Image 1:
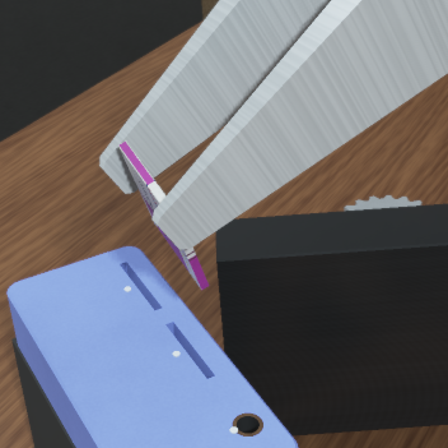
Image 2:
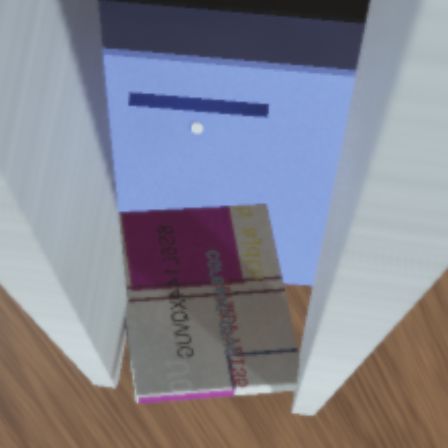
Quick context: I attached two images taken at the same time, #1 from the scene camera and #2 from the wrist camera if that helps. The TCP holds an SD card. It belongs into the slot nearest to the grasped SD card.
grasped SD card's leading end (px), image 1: (181,254)
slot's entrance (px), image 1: (189,349)
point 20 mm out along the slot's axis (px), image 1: (187,292)
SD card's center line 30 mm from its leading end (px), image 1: (149,182)
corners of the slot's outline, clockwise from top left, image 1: (165,324), (173,321), (215,375), (207,379)
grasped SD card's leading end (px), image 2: (188,211)
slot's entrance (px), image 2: (198,104)
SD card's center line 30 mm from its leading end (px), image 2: (218,381)
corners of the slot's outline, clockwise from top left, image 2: (128,91), (269,104), (267,117), (128,105)
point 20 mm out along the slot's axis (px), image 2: (192,162)
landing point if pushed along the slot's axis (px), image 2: (198,112)
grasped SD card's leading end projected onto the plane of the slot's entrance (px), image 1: (185,351)

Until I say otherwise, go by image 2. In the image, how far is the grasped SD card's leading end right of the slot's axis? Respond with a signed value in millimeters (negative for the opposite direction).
0.2

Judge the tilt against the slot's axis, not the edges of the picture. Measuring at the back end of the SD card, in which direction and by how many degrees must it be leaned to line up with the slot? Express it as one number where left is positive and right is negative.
+13°

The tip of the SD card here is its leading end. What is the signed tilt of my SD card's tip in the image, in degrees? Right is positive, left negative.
-13°

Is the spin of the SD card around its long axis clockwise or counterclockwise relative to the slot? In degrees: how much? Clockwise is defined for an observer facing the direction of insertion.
0°

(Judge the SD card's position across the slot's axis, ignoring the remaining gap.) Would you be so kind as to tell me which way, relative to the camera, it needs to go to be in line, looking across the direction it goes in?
Toward the camera

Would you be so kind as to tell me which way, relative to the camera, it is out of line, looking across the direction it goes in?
Away from the camera

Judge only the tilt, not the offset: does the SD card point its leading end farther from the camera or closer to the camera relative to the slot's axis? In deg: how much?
closer, 20°

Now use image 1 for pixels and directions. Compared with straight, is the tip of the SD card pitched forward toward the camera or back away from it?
The tip is pitched back away from the camera.

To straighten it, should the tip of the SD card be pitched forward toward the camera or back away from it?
The tip should be pitched forward toward the camera.
